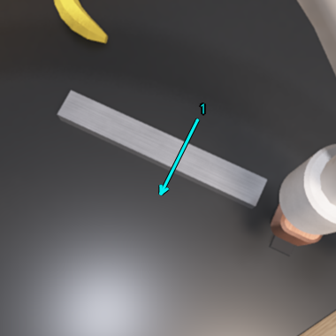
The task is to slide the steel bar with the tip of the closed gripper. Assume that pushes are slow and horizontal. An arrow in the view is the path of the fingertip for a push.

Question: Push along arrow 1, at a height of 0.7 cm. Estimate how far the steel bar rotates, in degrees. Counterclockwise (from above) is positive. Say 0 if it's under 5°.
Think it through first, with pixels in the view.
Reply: The push goes from (197, 120) to (160, 193).
In the view, it goes mostly down.
The center of mass is at (159, 148).
The push's line passes right of the center of mass.
Pushing down, right of the center of mass, turns it clockwise.
Answer: -31
